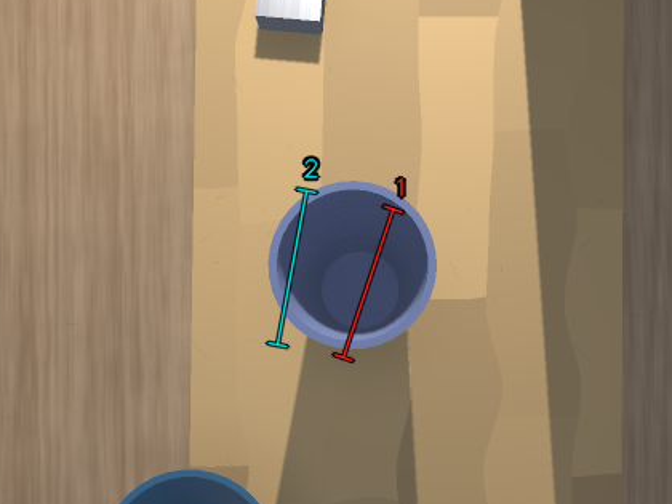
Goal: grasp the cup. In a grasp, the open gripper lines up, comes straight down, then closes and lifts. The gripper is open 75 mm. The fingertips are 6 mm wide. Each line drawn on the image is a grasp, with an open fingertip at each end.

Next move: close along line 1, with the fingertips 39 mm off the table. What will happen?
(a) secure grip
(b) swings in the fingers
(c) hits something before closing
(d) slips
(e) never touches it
a
